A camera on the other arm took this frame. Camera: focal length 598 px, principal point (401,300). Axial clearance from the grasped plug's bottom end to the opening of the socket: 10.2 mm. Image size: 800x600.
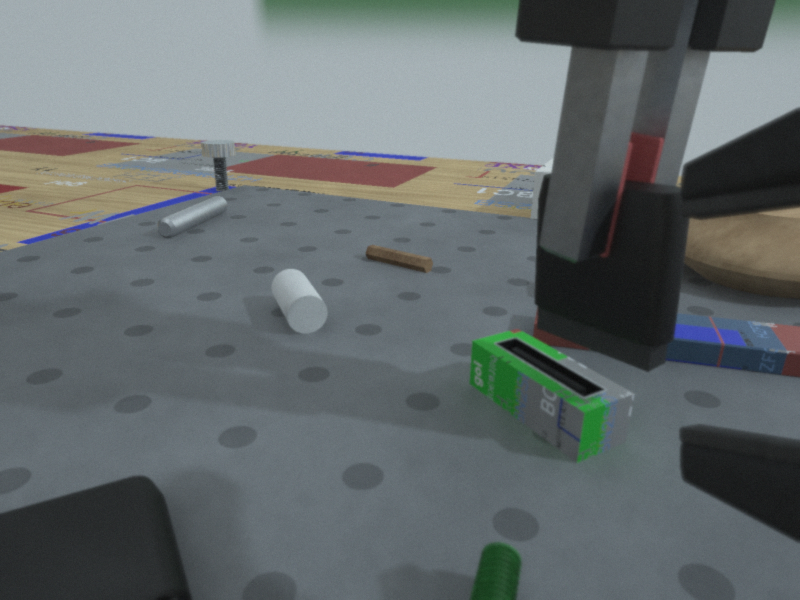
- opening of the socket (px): (546,365)
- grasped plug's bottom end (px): (596,345)
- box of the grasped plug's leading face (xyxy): [536, 322, 665, 372]
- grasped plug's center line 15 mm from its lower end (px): (600,291)
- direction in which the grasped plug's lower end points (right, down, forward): [0.04, 0.93, 0.36]
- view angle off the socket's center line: 63 degrees
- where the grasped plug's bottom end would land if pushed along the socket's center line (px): (591,378)

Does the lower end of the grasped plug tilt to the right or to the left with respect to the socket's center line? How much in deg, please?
3 degrees right

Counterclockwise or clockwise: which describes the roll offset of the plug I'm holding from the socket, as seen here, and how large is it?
Counterclockwise, 6°.

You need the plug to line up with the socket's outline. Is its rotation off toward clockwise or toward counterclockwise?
It's off toward counterclockwise.

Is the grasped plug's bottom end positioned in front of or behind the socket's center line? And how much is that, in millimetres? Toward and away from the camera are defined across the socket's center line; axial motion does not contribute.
4.1 mm in front
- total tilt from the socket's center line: 3 degrees
